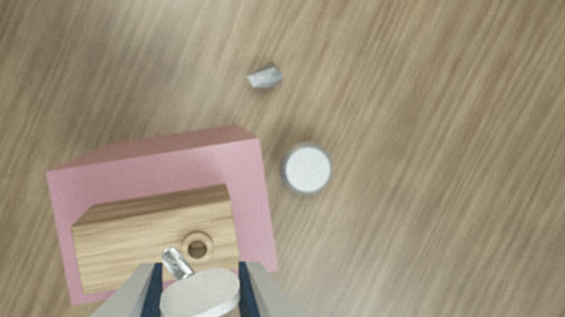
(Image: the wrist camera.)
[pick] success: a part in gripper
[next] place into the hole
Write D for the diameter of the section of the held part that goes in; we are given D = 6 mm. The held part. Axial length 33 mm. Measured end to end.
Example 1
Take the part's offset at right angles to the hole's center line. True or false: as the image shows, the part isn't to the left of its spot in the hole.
False
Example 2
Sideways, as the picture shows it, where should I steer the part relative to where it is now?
Further right
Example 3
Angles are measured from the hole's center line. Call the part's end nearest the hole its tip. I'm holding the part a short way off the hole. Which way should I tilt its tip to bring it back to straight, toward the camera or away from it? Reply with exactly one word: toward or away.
away
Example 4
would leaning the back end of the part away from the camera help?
no
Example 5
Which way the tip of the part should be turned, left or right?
It should be turned to the right.
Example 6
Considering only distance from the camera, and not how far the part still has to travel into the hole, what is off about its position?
It is too close to the camera
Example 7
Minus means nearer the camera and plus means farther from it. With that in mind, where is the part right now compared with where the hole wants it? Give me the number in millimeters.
-1.5 mm
